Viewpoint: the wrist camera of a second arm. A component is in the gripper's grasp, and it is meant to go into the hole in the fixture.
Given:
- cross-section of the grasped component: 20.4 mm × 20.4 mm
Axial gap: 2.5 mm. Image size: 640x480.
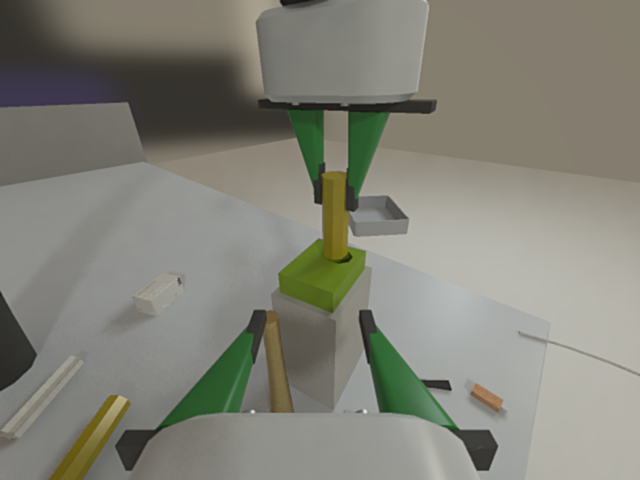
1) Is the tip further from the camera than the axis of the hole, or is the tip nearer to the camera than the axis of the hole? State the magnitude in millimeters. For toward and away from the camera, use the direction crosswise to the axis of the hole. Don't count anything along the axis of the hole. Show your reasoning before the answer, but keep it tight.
Tip at [334, 252], hole at [339, 256]
Gap along the axis ≈ 2.5 mm
Pushed straight in, it lands at [334, 254]
Its miss has a component of 1.4 px further from the camera
Scale that way ≈ 0.62 px/mm
Offset = 1.4 / 0.62 = 2.3 mm
Answer: 2.3 mm further
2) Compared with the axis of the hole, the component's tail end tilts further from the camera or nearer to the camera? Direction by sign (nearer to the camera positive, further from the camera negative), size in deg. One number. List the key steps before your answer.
If it were straight, the component would be seen about 58° from end-on
It's seen about 56° from end-on
Its tail end leans 58 - 56 = 2° nearer to the camera, so its tip points further from the camera
Answer: 2
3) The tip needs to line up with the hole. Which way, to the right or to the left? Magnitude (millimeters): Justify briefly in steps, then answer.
Tip at [334, 252], hole at [339, 256]
Gap along the axis ≈ 2.5 mm
Pushed straight in, it lands at [334, 254]
Its miss has a component of 5.2 px to the left
Scale that way ≈ 1.14 px/mm
Offset = 5.2 / 1.14 = 4.6 mm
Answer: 4.6 mm right
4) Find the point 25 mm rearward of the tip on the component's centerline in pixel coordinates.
[335, 227]
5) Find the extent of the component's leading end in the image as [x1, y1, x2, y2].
[322, 246, 346, 259]
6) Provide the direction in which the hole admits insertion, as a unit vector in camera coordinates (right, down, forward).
[0.01, 0.87, 0.49]
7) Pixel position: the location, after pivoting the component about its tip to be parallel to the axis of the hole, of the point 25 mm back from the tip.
[335, 227]
